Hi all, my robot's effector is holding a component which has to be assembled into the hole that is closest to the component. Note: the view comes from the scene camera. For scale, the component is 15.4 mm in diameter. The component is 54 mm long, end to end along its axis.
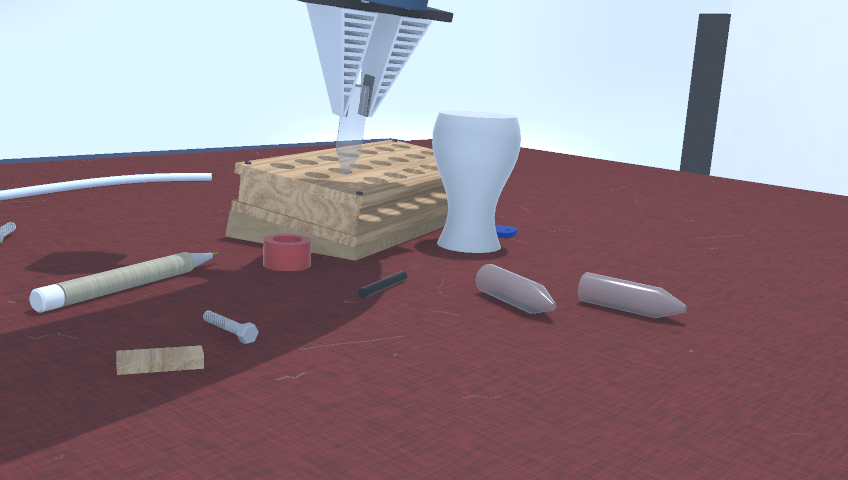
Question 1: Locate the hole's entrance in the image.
(353, 185)
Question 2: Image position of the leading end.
(345, 173)
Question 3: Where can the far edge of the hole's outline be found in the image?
(354, 182)
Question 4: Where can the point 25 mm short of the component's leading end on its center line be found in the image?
(350, 133)
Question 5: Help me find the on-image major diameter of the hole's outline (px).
26
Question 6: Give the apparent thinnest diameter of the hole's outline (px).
6
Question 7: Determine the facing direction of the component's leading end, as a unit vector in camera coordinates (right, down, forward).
[-0.15, 0.95, 0.27]
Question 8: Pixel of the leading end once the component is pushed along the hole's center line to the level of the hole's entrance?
(344, 183)
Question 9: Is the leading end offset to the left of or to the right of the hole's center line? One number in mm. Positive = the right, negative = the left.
-5.9
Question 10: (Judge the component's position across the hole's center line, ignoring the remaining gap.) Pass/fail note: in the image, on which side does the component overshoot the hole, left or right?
Left
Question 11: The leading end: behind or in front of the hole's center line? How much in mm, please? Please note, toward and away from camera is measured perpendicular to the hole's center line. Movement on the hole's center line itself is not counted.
Hard to tell from this view: somewhere between 6.0 mm in front and 6.0 mm behind. A closer look or another angle would help.
